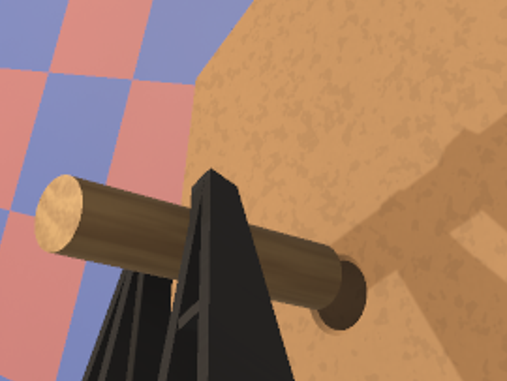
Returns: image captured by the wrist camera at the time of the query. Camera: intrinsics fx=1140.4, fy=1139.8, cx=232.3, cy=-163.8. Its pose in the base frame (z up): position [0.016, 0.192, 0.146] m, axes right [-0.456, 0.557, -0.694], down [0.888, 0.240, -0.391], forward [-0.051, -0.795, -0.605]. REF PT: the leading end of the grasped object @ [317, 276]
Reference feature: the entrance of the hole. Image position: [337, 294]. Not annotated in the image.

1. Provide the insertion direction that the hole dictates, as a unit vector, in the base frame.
[0.00, 0.00, -1.00]

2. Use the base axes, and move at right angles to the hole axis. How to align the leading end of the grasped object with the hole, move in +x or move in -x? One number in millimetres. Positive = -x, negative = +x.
-1

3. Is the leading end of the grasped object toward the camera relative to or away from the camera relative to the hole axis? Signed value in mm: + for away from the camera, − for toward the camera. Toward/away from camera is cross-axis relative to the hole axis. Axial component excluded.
2

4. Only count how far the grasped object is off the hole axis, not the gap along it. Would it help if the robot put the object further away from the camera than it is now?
No

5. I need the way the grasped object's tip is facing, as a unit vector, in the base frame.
[0.00, 0.00, -1.00]

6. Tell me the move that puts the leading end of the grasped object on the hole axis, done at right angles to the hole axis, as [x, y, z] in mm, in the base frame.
[0.9, 2.0, 0.0]

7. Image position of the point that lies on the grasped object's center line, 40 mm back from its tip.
[82, 219]

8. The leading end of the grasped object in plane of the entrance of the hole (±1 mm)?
no

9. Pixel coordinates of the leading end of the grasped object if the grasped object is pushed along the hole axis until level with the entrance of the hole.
[331, 279]

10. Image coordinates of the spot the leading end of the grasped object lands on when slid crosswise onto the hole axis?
[324, 291]

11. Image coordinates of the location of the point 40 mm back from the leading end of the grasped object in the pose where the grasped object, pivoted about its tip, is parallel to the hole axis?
[82, 219]
